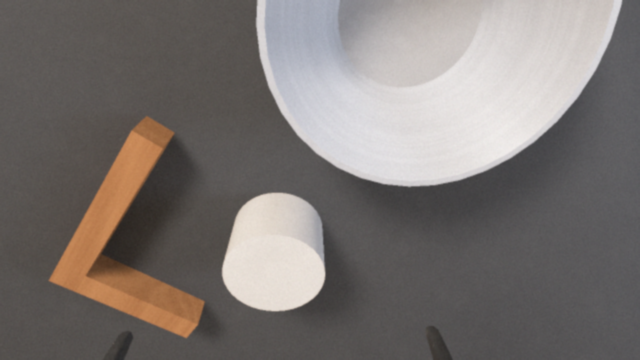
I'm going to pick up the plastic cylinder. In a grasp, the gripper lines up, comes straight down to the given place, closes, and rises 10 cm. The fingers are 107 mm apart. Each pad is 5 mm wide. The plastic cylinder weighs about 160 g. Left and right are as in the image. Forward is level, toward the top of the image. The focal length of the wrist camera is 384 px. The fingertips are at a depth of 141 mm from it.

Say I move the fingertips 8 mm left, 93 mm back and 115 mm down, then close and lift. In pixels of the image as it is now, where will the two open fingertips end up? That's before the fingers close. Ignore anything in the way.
(213, 287) and (357, 285)

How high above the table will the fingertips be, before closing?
32 mm

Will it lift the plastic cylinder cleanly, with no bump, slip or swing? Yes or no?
No

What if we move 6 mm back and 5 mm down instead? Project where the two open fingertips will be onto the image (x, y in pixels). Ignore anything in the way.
(140, 334) and (420, 329)

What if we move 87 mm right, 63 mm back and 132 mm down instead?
(340, 238) and (481, 237)

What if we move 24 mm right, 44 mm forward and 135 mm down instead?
(242, 98) and (415, 98)

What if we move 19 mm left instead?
(79, 336) and (374, 331)

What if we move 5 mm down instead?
(137, 324) and (422, 319)

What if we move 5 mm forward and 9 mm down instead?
(138, 305) and (421, 301)
